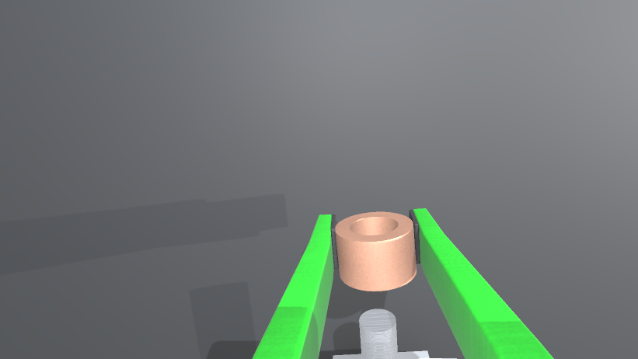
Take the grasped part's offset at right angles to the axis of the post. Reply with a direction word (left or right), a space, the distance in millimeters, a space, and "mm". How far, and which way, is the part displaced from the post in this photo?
right 1.3 mm
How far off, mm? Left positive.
-1.3 mm
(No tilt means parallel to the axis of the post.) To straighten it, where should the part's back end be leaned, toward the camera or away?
It should be leaned toward the camera.
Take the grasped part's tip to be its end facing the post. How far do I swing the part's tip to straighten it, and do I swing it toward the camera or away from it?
3°, away from the camera
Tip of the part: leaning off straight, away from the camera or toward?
Toward
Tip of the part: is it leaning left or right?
Right.
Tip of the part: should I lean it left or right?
Left.
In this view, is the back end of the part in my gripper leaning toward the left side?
Yes
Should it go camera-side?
No.
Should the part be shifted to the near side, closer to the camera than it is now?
No
